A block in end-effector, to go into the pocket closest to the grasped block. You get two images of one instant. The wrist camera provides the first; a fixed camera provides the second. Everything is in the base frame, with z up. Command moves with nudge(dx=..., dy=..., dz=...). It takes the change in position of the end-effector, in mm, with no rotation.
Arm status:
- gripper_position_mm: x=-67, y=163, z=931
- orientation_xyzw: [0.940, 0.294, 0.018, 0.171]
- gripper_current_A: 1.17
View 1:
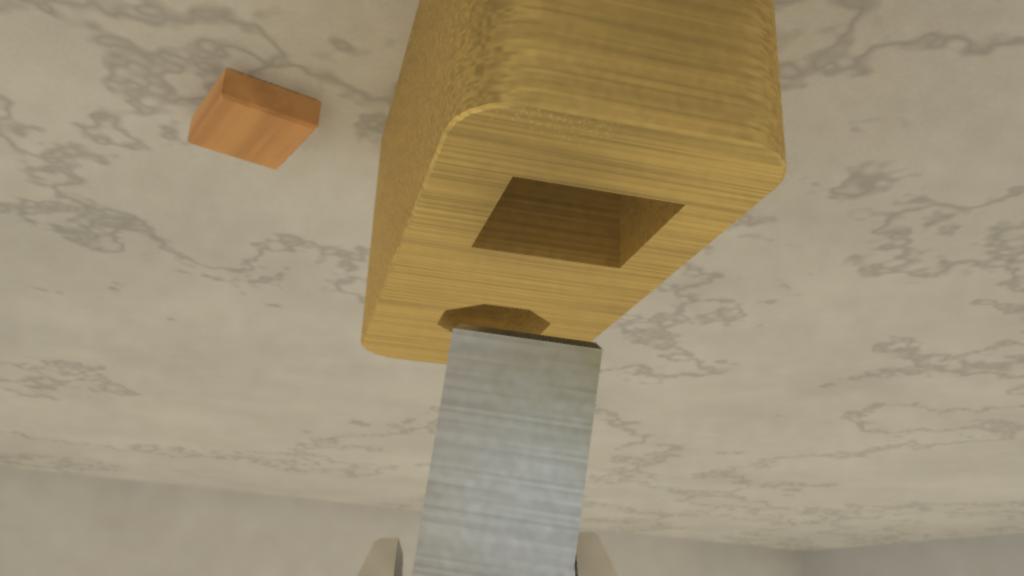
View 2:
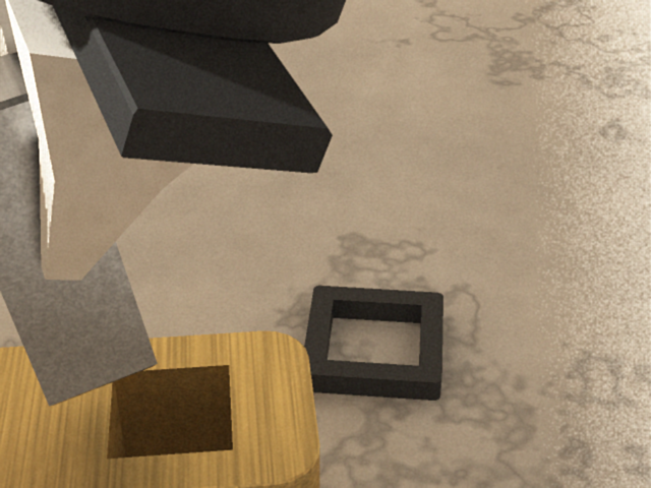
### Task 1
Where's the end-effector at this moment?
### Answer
x=-67, y=163, z=931
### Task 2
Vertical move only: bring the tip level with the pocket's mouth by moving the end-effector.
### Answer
nudge(dx=0, dy=0, dz=-12)
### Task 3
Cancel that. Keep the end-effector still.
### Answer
nudge(dx=0, dy=0, dz=0)
